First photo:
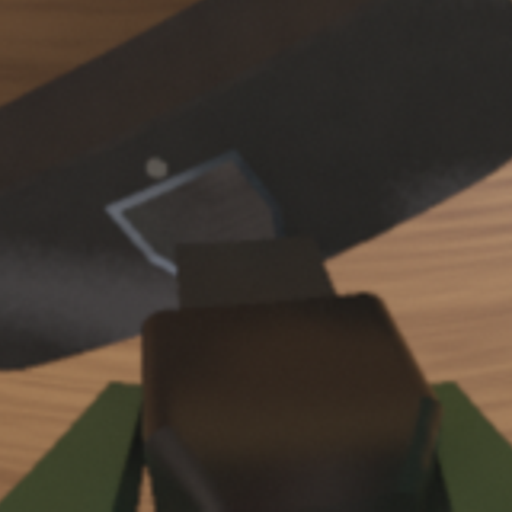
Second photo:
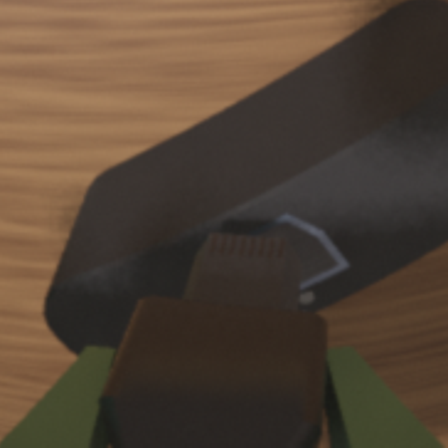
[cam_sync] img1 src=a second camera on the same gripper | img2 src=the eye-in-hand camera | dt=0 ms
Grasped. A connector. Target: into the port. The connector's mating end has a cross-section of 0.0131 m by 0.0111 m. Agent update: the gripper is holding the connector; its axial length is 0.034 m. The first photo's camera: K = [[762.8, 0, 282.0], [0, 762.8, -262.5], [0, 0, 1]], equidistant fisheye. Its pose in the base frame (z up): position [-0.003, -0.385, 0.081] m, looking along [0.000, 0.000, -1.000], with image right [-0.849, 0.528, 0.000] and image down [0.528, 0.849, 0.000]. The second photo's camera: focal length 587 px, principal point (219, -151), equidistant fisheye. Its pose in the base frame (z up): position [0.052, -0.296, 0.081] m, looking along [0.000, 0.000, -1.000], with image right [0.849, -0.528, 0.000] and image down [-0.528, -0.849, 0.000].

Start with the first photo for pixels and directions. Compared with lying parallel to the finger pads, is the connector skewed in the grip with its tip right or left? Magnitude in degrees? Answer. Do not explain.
10° left
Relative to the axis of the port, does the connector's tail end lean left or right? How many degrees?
9° right
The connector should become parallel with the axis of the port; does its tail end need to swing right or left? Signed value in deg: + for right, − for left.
-9
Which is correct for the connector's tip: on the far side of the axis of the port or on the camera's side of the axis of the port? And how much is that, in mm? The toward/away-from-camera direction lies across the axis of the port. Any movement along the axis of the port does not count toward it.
3.3 mm to the far side
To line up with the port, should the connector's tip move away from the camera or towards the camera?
Towards
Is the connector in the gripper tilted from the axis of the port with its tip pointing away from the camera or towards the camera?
Away
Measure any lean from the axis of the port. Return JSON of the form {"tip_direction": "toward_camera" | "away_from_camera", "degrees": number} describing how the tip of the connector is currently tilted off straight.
{"tip_direction": "away_from_camera", "degrees": 6}
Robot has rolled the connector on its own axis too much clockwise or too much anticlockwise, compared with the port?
clockwise
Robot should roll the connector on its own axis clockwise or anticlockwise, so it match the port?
anticlockwise
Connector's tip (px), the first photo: (244, 283)
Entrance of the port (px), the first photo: (206, 226)
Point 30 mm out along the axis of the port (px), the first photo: (170, 454)
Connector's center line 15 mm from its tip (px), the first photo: (268, 380)
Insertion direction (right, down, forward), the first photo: [0.00, 0.00, 1.00]
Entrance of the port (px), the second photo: (276, 262)
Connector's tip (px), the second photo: (248, 264)
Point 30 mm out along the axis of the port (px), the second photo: (300, 437)
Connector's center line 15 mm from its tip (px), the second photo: (230, 355)
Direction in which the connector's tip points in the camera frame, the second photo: [0.17, -0.09, 0.98]
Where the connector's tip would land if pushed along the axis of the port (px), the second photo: (247, 242)
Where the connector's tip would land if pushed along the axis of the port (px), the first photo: (246, 254)
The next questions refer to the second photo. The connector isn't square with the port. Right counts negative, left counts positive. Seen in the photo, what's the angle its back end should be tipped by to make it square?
-10°
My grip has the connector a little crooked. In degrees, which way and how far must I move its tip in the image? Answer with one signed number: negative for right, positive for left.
10°
